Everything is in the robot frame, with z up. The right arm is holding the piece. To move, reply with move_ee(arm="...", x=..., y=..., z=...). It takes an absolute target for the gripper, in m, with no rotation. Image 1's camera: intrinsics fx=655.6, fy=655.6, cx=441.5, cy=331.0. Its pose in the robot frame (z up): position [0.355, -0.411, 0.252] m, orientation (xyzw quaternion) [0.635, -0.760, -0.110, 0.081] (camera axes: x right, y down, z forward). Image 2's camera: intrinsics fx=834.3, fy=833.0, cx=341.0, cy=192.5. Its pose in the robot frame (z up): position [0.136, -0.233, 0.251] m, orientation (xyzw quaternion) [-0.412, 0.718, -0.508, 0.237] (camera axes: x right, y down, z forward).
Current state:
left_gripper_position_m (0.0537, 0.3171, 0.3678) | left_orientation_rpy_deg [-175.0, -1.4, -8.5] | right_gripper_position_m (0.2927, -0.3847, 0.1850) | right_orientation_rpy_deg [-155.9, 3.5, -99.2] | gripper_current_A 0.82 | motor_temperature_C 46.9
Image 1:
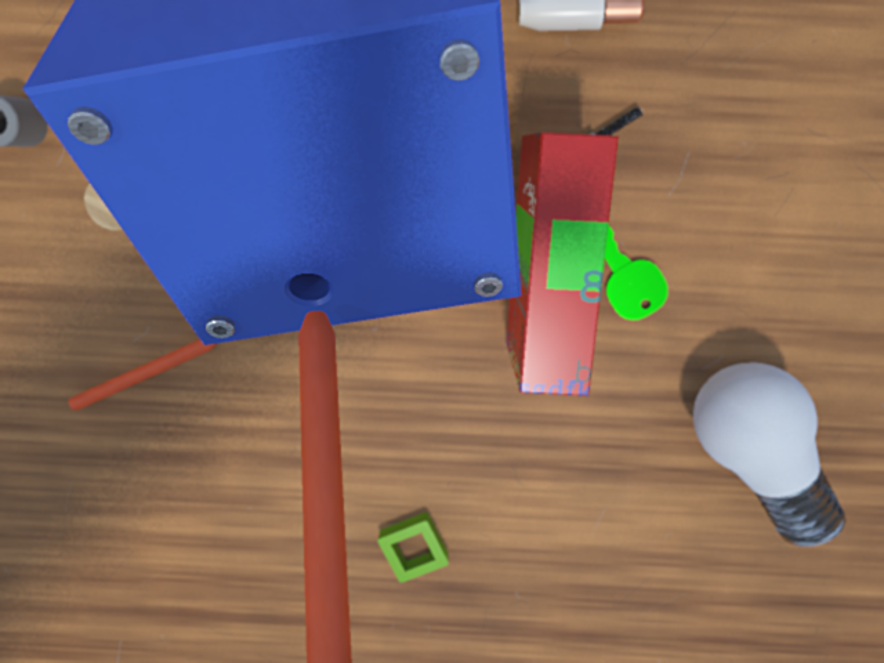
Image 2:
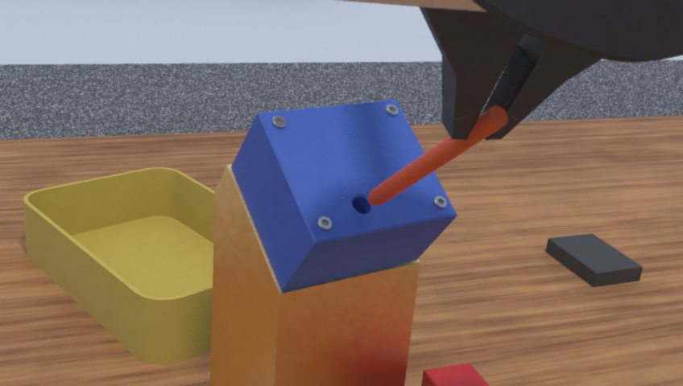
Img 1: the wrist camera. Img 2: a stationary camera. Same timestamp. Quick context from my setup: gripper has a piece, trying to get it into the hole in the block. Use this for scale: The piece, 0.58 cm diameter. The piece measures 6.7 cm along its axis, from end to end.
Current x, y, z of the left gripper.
(0.0537, 0.3171, 0.3678)
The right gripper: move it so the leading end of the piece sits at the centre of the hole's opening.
move_ee(arm="right", x=0.2965, y=-0.3839, z=0.1824)
